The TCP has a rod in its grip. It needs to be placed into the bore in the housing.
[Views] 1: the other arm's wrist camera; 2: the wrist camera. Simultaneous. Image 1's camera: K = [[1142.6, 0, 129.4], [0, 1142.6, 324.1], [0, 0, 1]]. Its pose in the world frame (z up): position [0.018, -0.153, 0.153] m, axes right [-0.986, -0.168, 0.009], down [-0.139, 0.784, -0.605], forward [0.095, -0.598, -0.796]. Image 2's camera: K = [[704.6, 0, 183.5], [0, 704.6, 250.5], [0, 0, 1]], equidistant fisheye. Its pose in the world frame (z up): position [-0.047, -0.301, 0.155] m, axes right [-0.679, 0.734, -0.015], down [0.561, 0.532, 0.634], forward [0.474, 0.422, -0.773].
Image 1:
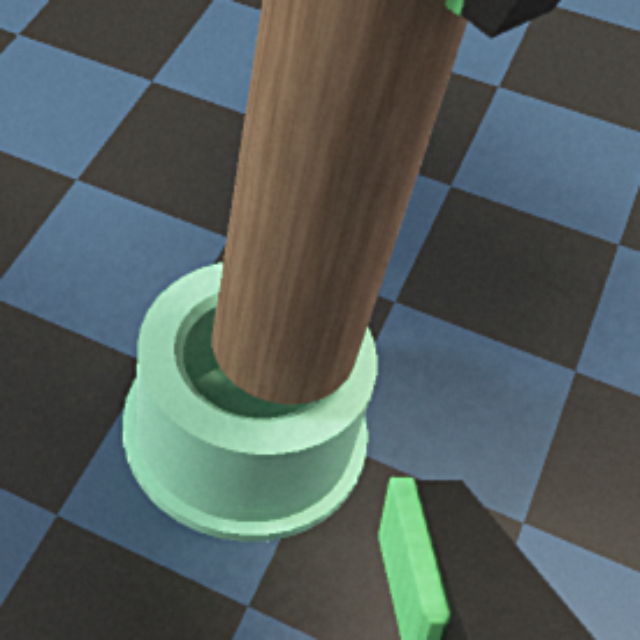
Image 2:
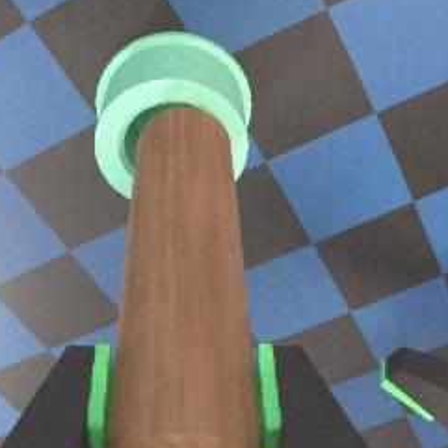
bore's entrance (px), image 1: [256, 351]
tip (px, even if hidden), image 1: [283, 348]
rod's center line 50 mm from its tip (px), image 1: [349, 69]
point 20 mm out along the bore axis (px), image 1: [272, 259]
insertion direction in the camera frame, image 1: [-0.01, 0.61, 0.80]
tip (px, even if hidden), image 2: [184, 145]
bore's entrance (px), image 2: [171, 148]
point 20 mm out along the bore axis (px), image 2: [167, 200]
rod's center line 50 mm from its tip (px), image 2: [184, 303]
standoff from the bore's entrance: 2.3 mm
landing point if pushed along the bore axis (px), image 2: [184, 140]
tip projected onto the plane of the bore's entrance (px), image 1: [281, 358]
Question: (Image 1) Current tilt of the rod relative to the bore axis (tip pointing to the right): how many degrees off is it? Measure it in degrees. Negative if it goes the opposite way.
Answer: -1.3
